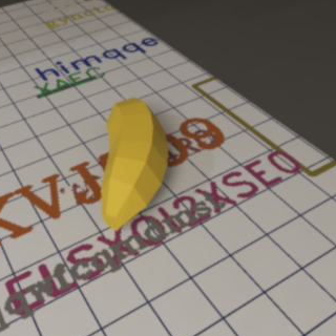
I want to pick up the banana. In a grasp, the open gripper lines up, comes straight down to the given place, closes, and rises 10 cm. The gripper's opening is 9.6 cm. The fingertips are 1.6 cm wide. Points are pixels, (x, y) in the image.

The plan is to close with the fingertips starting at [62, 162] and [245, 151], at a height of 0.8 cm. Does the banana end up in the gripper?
Yes
